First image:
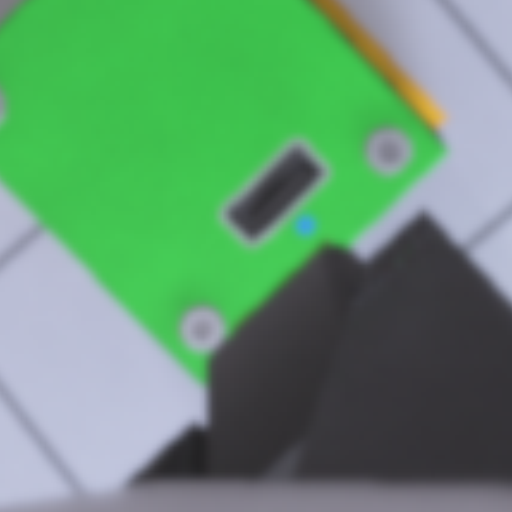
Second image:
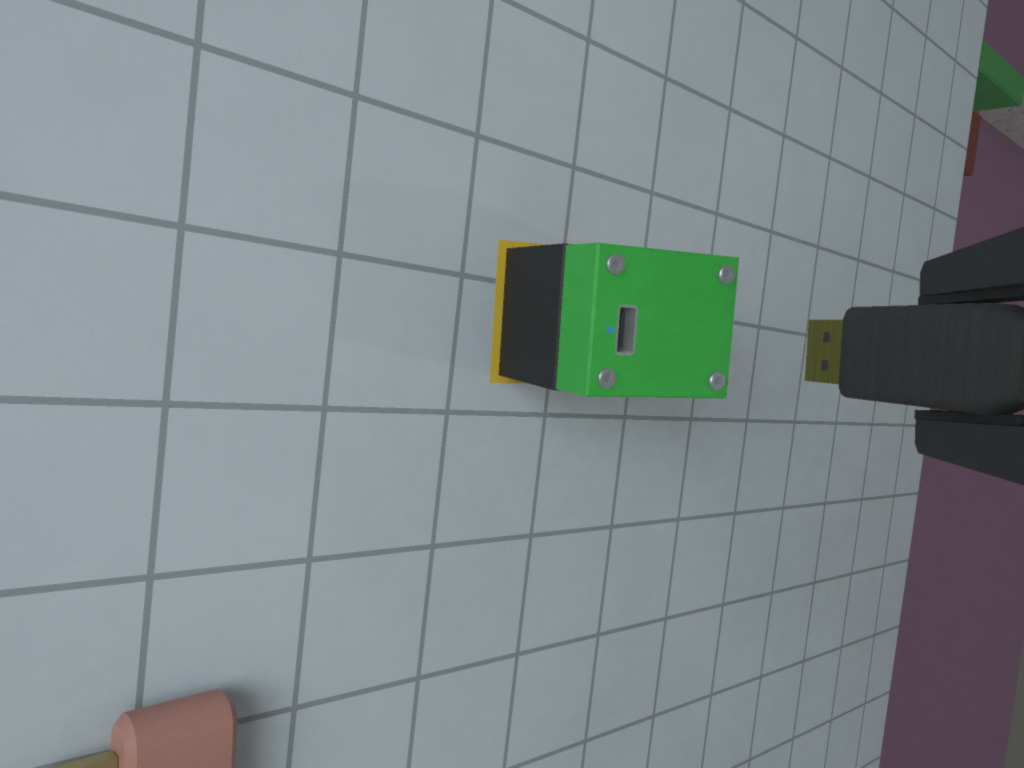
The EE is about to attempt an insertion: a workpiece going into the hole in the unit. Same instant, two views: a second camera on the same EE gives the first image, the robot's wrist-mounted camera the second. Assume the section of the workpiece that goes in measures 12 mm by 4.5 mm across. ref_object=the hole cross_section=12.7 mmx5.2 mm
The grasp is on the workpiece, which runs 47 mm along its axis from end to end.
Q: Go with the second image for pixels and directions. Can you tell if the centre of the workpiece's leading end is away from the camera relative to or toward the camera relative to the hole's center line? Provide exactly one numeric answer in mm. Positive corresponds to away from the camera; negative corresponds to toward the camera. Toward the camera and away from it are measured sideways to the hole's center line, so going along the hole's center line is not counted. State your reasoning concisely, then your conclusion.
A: Leading end at [815, 350], hole at [626, 330]
Gap along the axis ≈ 73.4 mm
Pushed straight in, it lands at [618, 329]
Its miss has a component of 8.2 px toward the camera
Scale that way ≈ 3.06 px/mm
Offset = 8.2 / 3.06 = 2.7 mm
Answer: -2.7
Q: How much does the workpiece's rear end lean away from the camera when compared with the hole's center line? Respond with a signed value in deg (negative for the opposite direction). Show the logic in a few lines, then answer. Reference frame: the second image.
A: Leading end at [815, 350]
30 mm back along its center line: [939, 356]
If it were straight, that would be at [953, 365]
The difference has a component of 13.4 px toward the camera
At about 4.23 px/mm, that's 13.4 / 4.23 = 3.2 mm
Its rear end leans asin(3.2 / 30) = 6° that way, so its leading end points away from the camera
Answer: -6
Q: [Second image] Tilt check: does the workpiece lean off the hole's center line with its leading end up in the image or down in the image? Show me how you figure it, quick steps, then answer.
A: Leading end at [815, 350]
30 mm back along its center line: [939, 356]
If it were straight, that would be at [953, 365]
The difference has a component of 7.2 px up in the image
At about 6.19 px/mm, that's 7.2 / 6.19 = 1.2 mm
Its rear end leans asin(1.2 / 30) = 2° that way, so its leading end points down in the image
Answer: down
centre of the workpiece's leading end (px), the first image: [295, 300]
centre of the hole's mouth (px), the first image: [275, 193]
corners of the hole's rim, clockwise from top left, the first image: [223, 214], [297, 142], [327, 172], [252, 244]
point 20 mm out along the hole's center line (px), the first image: [274, 211]
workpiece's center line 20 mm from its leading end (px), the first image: [307, 364]
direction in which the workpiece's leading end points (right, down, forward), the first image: [-0.05, -0.29, 0.96]
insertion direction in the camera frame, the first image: [-0.01, -0.19, 0.98]
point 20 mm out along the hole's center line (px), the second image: [668, 334]
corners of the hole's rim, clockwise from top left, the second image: [620, 307], [635, 308], [632, 353], [616, 352]
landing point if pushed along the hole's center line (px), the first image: [290, 209]
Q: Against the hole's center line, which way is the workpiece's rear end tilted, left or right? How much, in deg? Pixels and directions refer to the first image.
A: 2° right
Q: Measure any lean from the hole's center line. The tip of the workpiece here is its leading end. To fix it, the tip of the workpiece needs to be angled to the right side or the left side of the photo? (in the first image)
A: It needs to be angled to the right side.
